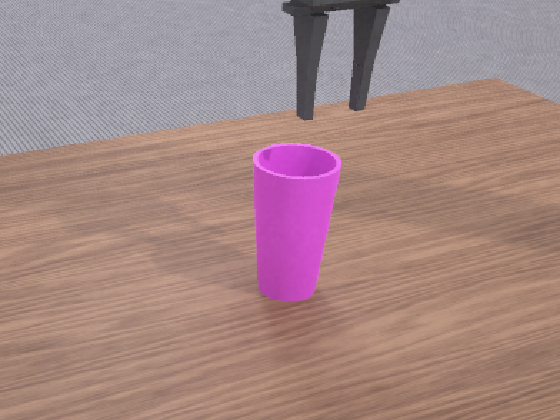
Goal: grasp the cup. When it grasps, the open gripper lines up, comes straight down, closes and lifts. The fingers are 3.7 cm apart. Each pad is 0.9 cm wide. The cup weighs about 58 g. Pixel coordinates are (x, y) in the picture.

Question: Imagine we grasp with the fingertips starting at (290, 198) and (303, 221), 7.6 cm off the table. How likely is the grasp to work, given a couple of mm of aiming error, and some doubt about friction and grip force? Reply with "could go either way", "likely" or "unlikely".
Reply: likely
